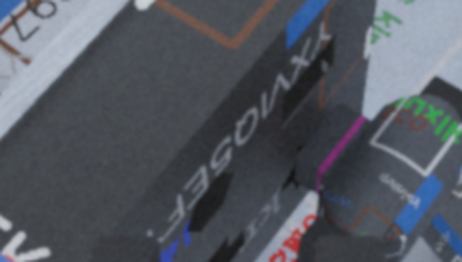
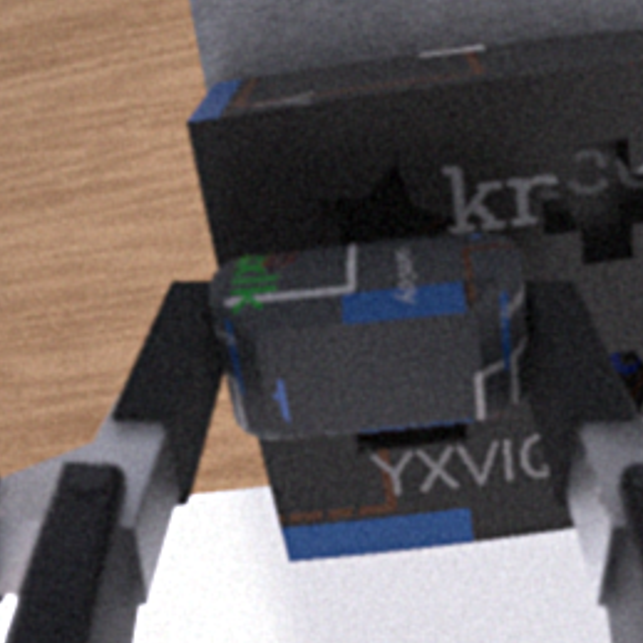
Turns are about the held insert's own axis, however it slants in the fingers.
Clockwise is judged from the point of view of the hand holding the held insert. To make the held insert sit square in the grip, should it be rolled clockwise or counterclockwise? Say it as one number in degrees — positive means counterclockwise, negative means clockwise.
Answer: -6
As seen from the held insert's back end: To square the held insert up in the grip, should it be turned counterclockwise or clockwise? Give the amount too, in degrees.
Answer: clockwise, 6 degrees
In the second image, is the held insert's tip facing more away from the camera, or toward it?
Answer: away
